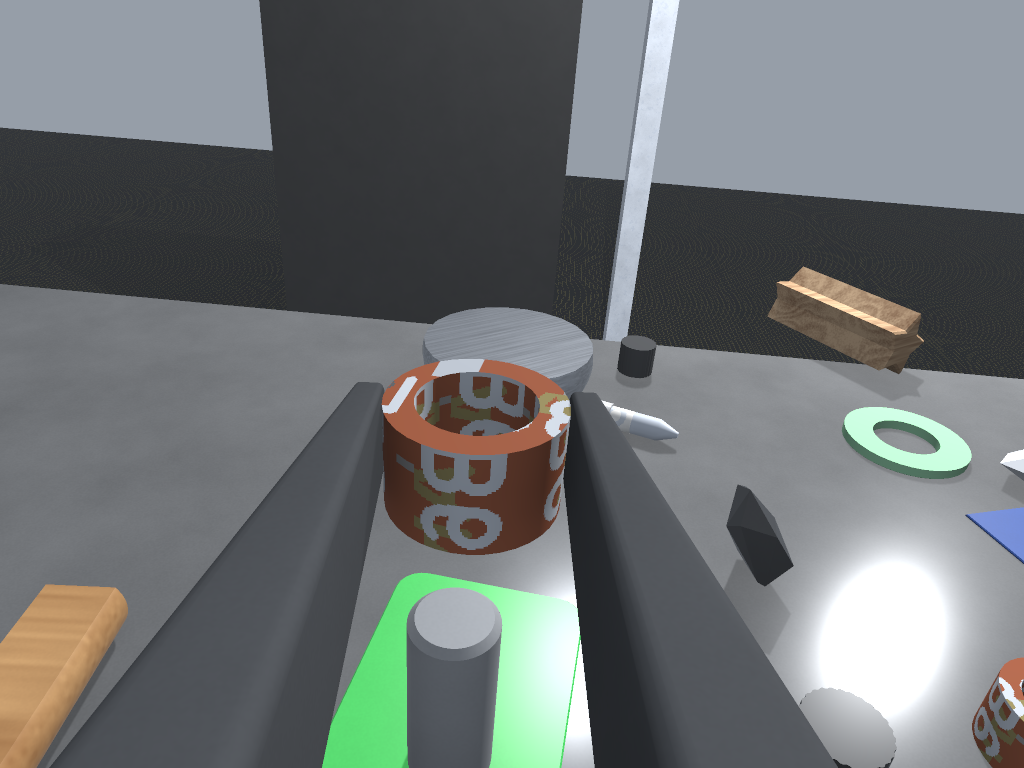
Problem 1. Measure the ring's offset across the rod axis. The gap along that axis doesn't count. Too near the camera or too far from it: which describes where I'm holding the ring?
Too near the camera.
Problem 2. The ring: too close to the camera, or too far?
Too close
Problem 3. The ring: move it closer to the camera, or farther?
Farther
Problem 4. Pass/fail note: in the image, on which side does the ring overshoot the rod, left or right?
Right
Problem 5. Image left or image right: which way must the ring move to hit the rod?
Image left
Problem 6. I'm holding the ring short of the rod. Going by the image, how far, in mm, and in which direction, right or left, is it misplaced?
2.6 mm, right
